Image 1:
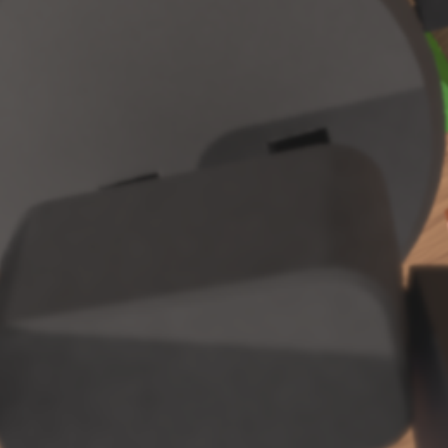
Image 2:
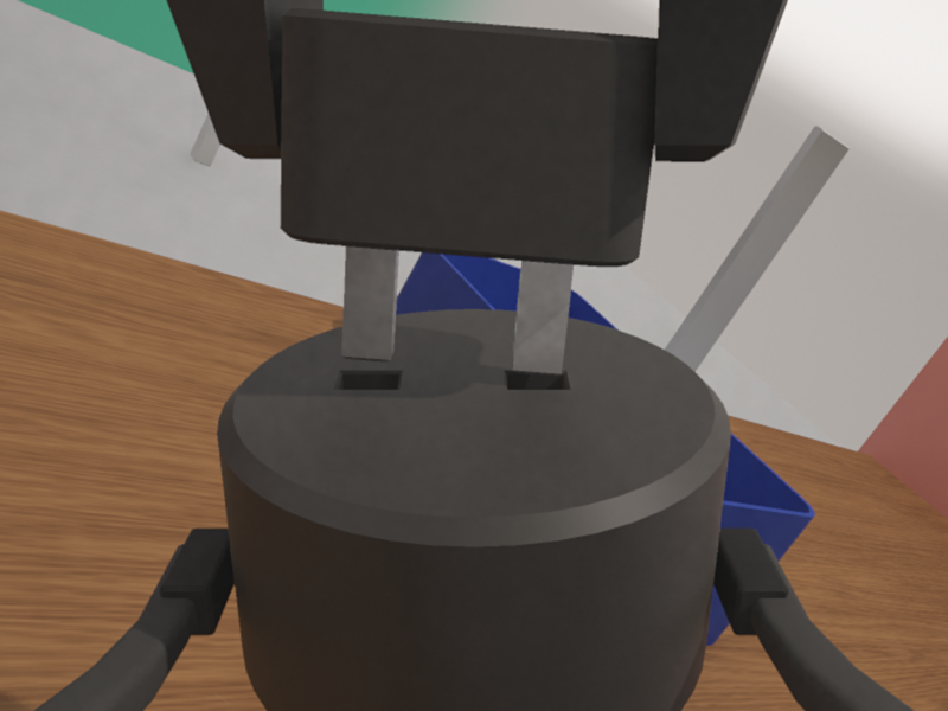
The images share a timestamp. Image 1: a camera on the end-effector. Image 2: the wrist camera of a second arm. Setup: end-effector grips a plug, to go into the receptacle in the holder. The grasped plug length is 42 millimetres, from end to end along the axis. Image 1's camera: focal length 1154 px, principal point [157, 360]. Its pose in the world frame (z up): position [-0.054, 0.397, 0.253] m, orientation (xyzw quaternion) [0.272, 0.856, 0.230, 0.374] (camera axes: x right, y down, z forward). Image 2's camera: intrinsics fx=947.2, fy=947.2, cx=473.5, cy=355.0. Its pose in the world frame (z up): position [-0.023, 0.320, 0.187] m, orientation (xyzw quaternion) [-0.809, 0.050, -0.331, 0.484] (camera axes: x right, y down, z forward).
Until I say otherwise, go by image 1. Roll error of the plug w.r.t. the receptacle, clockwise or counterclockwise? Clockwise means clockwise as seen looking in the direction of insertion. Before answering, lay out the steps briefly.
Across its leading end, its midline runs from [111, 206] to [328, 162]
Matched to the receptacle, that would run from [112, 208] to [328, 159]
So it's rolled about 2° clockwise
=> Clockwise

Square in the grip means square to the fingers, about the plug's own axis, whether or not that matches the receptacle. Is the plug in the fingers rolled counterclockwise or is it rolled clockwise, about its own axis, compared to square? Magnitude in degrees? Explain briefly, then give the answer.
Across its leading end, its midline runs from [111, 206] to [328, 162]
Square in the fingers, that would run from [106, 179] to [330, 189]
So it's rolled about 16° counterclockwise
=> Counterclockwise, 16 degrees

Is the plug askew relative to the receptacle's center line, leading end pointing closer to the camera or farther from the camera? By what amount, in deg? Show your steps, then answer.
Leading end at [217, 184]
30 mm back along its center line: [195, 325]
If it were straight, that would be at [210, 302]
The difference has a component of 24.7 px farther from the camera
At about 8.24 px/mm, that's 24.7 / 8.24 = 3.0 mm
Its rear end leans asin(3.0 / 30) = 6° that way, so its leading end points closer to the camera
=> Closer, 6 degrees

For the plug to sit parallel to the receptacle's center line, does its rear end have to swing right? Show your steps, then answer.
Leading end at [217, 184]
30 mm back along its center line: [195, 325]
If it were straight, that would be at [210, 302]
The difference has a component of 13.6 px left
At about 9.54 px/mm, that's 13.6 / 9.54 = 1.4 mm
Its rear end leans asin(1.4 / 30) = 3° that way, so its leading end points right
=> Yes
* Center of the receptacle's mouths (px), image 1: [217, 177]
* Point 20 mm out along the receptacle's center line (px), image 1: [213, 249]
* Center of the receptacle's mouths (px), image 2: [452, 379]
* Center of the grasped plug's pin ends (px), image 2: [452, 363]
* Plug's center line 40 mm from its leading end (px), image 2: [476, 41]
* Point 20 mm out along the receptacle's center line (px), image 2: [451, 231]
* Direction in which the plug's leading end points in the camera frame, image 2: [-0.08, 0.95, 0.31]
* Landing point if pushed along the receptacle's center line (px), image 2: [452, 379]
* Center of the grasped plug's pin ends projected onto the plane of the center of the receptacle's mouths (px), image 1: [217, 177]
